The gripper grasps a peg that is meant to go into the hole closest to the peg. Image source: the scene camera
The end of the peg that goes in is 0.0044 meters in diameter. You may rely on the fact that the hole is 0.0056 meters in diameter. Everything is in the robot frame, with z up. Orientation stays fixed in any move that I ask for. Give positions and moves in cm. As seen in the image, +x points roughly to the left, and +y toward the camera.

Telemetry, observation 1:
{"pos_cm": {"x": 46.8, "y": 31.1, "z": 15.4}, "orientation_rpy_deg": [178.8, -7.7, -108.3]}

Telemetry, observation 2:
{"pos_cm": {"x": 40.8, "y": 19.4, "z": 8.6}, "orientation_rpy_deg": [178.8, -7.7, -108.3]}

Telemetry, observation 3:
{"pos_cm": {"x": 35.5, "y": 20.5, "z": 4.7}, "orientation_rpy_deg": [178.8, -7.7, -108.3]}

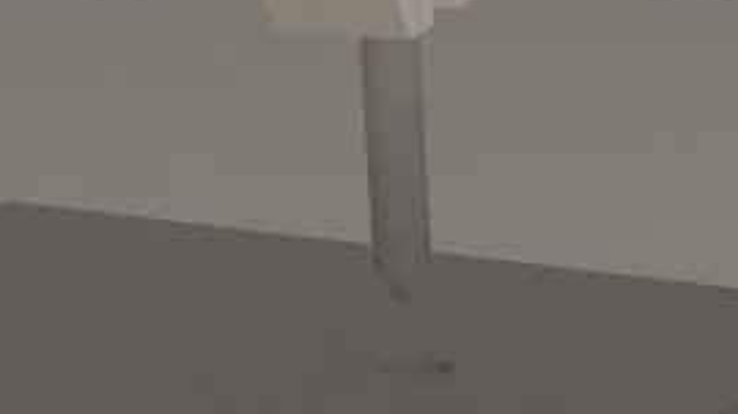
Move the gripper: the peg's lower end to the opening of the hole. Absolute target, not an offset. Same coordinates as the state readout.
{"x": 35.4, "y": 20.5, "z": 4.1}
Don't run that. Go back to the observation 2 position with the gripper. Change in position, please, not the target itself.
{"x": 5.3, "y": -1.1, "z": 3.9}
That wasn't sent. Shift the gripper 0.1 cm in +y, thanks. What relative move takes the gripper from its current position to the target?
{"x": 0.0, "y": 0.1, "z": 0.0}
